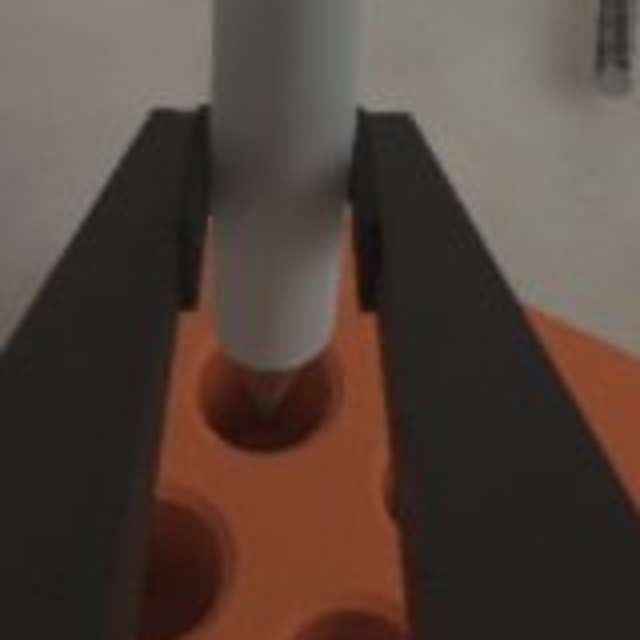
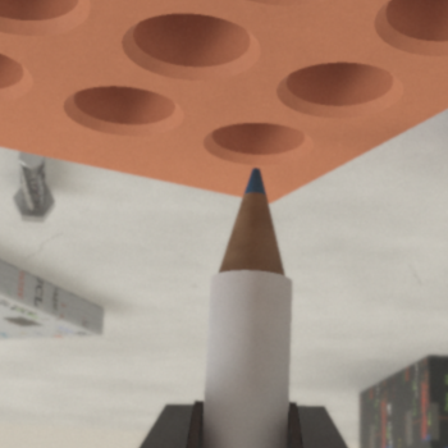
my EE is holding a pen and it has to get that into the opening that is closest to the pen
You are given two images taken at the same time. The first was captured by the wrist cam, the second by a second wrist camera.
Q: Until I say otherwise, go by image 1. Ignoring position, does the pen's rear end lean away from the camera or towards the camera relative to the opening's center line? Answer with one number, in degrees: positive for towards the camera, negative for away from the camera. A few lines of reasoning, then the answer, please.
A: Leading end at [266, 408]
30 mm back along its center line: [278, 192]
If it were straight, that would be at [272, 192]
The difference has a component of 0.2 px away from the camera
At about 11.27 px/mm, that's 0.2 / 11.27 = 0.0 mm
Its rear end leans asin(0.0 / 30) = 0° that way
Final answer: 0
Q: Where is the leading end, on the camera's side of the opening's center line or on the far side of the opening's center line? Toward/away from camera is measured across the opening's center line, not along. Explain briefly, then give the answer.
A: Image 1: leading end at [266, 408], opening at [264, 383]
Image 2: leading end at [256, 169], opening at [258, 145]
Let g be the gap along the axis, d the offset away from image 1's camera, and s the offset to the right in image 1
s ≈ 0.2 mm
In image 1 it looks -2.0 mm out along the axis: 0.51 g + 0.86 d = -2.0
In image 2 it looks 3.0 mm out along the axis: 0.92 g + 0.38 d = 3.0
Solving: g = 5.6 mm, d = -5.6 mm
Final answer: Camera's side
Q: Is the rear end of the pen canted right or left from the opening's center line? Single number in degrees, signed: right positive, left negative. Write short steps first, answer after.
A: Leading end at [266, 408]
30 mm back along its center line: [278, 192]
If it were straight, that would be at [272, 192]
The difference has a component of 6.9 px right
At about 13.85 px/mm, that's 6.9 / 13.85 = 0.5 mm
Its rear end leans asin(0.5 / 30) = 1° that way, so its leading end points left
Final answer: 1
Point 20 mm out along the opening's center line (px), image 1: [267, 253]
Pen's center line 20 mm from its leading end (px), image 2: [249, 326]
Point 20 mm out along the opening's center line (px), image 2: [254, 292]
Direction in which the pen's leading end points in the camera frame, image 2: [0.04, -0.97, 0.26]
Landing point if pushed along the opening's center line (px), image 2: [257, 127]
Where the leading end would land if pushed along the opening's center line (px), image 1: [265, 441]
